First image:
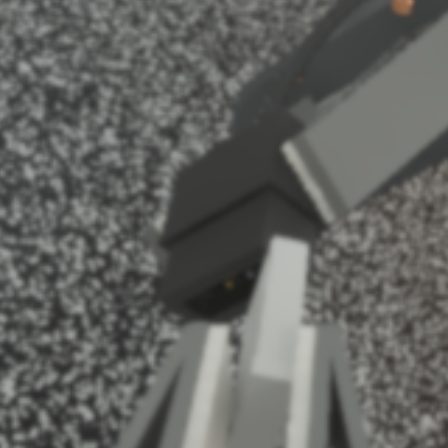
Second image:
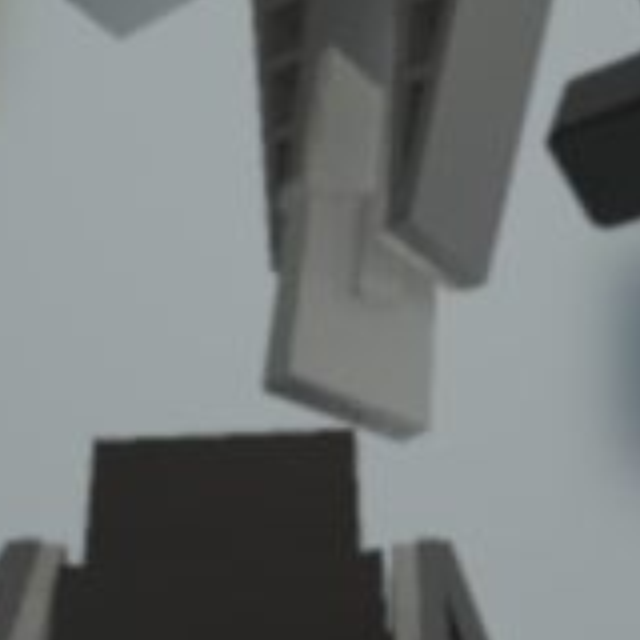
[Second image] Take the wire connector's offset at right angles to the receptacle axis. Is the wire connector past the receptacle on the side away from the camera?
Yes

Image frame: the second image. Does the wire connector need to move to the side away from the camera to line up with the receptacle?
No

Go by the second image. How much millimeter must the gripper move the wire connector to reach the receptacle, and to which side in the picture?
10 mm to the left

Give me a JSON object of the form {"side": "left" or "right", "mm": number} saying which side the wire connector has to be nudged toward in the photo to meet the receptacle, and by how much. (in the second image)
{"side": "left", "mm": 10}

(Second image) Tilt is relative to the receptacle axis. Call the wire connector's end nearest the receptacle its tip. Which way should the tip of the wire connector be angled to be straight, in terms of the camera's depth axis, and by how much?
Away from the camera, 7°

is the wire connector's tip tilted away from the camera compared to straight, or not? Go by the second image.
no

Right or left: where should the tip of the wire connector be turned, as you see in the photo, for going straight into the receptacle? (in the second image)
right
